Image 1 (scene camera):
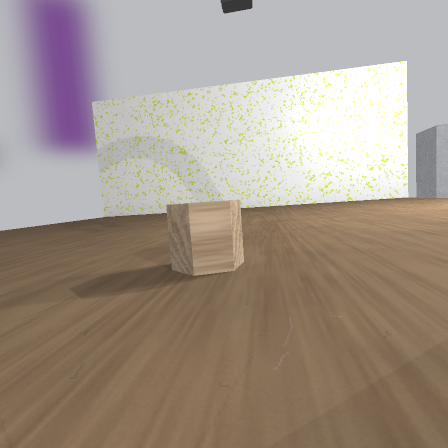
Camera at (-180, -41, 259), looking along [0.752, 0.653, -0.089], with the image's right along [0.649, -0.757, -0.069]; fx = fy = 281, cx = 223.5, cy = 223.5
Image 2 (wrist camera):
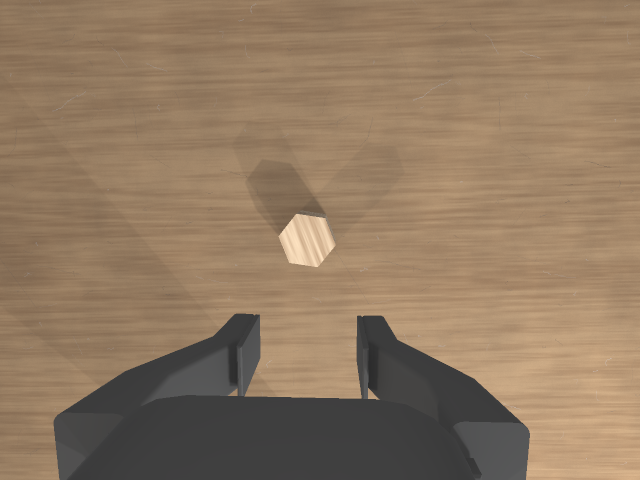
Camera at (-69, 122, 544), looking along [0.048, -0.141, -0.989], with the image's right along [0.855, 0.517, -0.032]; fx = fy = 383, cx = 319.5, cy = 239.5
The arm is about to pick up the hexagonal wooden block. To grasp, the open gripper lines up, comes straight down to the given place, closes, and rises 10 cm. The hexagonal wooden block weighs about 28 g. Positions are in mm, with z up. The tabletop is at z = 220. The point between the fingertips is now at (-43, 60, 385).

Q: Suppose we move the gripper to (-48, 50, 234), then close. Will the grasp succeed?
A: No

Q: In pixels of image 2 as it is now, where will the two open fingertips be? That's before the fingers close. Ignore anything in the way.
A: (283, 271) and (333, 272)

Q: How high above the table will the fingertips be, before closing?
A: 14 mm
